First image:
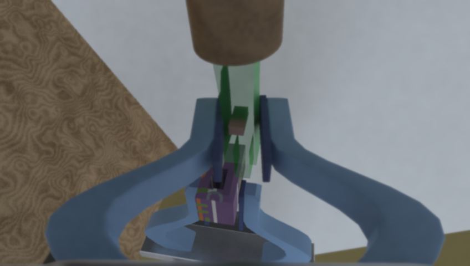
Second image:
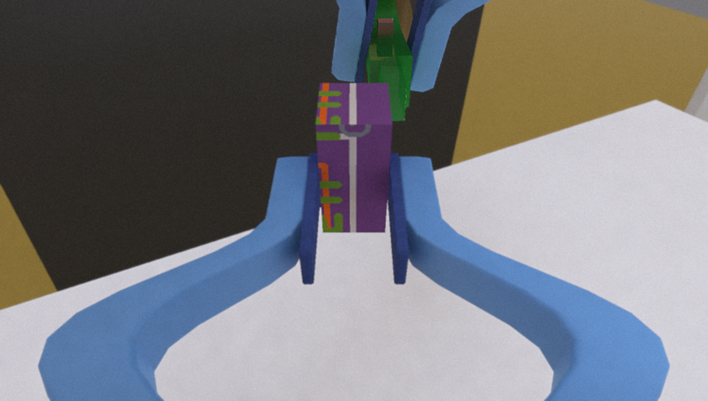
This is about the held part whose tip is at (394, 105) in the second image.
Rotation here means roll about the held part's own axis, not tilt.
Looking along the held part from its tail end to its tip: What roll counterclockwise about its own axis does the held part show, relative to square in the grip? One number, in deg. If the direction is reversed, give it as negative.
-10

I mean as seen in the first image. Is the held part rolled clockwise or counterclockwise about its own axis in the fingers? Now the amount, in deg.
10° clockwise
